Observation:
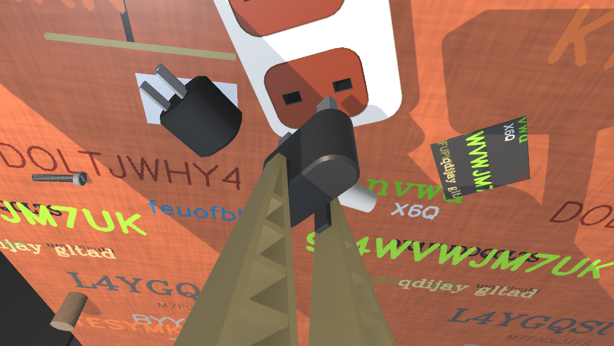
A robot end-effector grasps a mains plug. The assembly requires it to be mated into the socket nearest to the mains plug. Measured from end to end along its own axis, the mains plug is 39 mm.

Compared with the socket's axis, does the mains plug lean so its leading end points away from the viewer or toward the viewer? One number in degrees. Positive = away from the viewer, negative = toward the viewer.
0

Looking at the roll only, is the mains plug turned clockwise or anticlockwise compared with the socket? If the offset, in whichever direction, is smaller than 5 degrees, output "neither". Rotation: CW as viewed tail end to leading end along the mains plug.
anticlockwise

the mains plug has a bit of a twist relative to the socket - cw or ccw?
ccw
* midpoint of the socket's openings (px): (317, 92)
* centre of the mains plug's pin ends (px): (306, 121)
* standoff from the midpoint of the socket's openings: 21.2 mm
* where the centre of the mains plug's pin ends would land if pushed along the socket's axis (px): (308, 91)
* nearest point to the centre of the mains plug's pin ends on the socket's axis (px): (315, 121)
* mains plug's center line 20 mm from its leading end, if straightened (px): (303, 155)
